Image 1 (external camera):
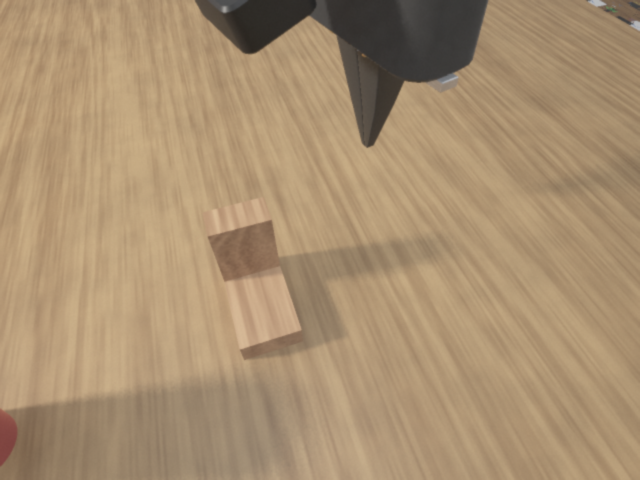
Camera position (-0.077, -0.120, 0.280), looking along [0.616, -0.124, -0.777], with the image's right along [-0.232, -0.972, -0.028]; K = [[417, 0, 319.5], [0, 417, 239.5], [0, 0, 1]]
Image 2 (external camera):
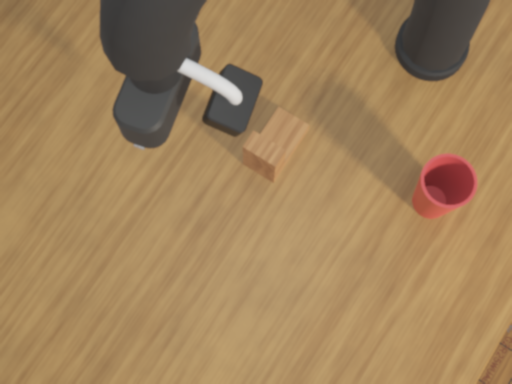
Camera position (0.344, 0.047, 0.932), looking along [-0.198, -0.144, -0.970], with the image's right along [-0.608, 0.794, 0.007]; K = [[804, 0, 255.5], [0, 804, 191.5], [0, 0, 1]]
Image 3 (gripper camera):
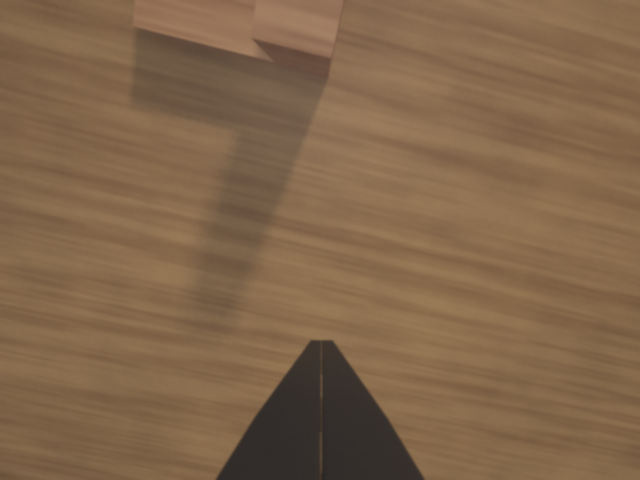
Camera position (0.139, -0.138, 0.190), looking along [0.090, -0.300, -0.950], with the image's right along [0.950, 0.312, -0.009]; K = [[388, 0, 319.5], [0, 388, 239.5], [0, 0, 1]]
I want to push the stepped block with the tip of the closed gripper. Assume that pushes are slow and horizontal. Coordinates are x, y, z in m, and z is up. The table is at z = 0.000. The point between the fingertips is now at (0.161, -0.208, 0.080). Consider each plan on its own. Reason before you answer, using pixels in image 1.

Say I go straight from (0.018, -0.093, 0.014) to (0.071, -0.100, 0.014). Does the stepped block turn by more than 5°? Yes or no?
Center of mass: (252, 272)
Path: (254, 400) to (254, 324)
The line of the push goes through the center of mass.
That leaves almost no lever to turn it.
Answer: No

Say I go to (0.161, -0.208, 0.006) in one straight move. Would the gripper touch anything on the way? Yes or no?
Path of the gripper's tip: (367, 145) to (362, 212)
Height above the table: 0.080 m to 0.006 m
Nothing is in the way.
Answer: No
